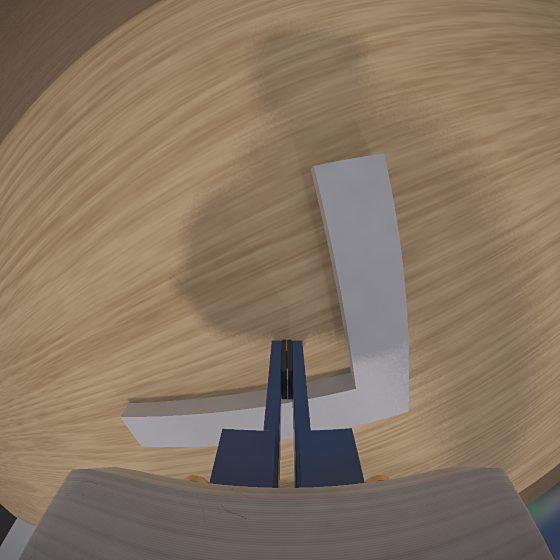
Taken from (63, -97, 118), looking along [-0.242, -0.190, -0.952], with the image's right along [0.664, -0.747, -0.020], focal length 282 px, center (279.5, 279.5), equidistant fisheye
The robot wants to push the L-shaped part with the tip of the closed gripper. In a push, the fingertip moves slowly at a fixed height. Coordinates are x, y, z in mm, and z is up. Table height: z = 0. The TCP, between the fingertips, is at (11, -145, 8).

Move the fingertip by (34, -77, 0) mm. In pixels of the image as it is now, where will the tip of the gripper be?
(430, 386)

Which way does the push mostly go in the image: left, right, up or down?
right

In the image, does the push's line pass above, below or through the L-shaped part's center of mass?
Above it

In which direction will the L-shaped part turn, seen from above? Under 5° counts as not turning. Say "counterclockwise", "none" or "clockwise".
clockwise

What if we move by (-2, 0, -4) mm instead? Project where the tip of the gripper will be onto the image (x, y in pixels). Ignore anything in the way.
(283, 352)

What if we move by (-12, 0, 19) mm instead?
(267, 395)

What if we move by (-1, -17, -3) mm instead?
(311, 370)

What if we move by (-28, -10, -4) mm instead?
(264, 393)

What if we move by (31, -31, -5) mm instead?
(375, 341)

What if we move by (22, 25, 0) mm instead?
(278, 286)
